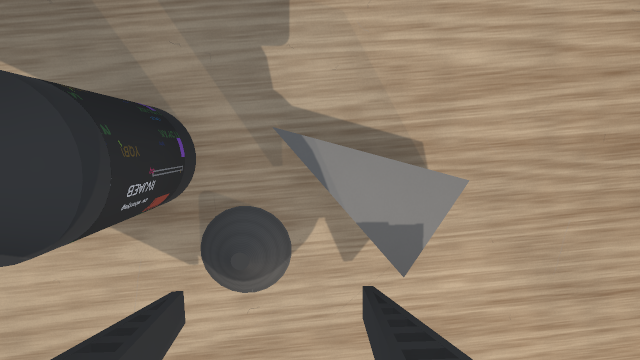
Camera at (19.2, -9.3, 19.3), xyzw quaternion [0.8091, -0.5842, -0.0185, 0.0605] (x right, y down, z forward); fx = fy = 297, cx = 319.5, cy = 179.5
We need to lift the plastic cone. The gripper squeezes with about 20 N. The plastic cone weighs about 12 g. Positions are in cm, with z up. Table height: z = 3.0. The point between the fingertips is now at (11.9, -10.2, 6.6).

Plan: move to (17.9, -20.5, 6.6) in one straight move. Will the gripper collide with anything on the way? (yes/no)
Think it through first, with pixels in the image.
Path of the gripper's tip: (274, 304) to (531, 248)
Height above the table: 3.6 cm to 3.6 cm
After 9.0 cm, a finger hits the triangular plastic block at (383, 253).
Answer: yes
